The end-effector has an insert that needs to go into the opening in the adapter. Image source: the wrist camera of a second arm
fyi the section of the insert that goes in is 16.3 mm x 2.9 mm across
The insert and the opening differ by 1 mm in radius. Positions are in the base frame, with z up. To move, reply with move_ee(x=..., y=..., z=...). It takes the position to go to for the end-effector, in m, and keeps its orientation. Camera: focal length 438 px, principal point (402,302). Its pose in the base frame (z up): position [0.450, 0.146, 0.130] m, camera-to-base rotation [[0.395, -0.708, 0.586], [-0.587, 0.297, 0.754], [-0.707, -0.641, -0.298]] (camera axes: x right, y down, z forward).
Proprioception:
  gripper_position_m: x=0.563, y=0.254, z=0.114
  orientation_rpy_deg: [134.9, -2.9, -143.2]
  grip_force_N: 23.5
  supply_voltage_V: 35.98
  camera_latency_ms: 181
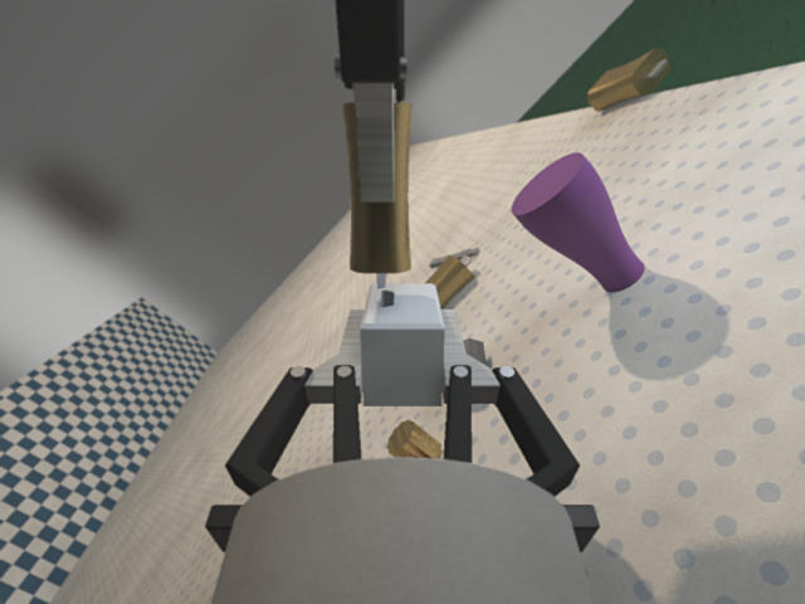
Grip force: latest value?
23.5 N
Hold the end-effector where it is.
move_ee(x=0.563, y=0.254, z=0.114)
